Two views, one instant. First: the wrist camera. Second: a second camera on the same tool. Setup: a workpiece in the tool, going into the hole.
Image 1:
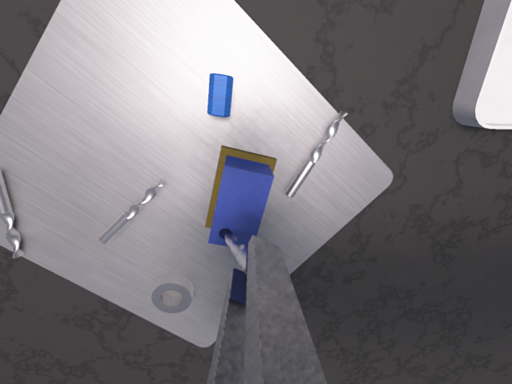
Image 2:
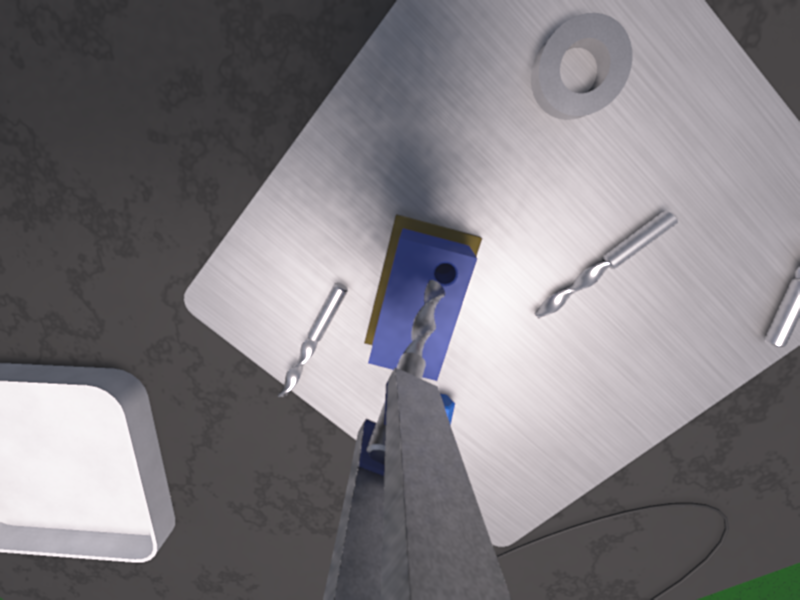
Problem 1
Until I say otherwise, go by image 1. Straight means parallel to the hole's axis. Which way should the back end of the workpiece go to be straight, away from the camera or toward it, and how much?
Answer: Away from the camera, 20 degrees.
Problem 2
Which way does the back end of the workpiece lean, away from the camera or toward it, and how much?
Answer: Toward the camera, 20 degrees.
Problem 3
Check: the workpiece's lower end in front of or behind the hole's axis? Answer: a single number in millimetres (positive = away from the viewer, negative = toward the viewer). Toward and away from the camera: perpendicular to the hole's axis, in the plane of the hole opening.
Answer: -4.1
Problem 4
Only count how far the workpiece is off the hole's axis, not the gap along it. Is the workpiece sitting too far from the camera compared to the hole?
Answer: No
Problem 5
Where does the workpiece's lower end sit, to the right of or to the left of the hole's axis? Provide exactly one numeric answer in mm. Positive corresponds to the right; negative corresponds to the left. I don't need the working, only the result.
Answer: 4.1
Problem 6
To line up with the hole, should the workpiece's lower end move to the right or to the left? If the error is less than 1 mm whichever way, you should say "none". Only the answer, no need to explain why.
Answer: Left
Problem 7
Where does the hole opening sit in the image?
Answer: (225, 234)
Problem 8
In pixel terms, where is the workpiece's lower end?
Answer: (230, 237)
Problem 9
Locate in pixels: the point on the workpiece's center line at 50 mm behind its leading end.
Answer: (243, 255)
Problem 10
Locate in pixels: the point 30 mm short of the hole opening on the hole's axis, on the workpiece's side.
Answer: (223, 255)
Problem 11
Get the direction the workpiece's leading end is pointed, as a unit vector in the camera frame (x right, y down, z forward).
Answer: [-0.26, -0.05, 0.96]
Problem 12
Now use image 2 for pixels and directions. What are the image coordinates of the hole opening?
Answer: (445, 274)
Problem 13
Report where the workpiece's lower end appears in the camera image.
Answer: (436, 286)
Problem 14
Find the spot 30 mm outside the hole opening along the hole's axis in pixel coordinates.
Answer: (449, 291)
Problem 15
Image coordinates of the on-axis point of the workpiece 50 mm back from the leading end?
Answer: (413, 359)
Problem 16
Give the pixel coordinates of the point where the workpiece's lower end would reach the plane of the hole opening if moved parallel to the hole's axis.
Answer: (436, 280)
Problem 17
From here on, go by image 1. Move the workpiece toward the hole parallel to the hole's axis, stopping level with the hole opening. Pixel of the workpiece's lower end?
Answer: (230, 230)
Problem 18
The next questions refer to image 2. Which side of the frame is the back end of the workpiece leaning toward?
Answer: Left
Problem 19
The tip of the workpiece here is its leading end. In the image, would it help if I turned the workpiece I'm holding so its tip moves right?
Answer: No
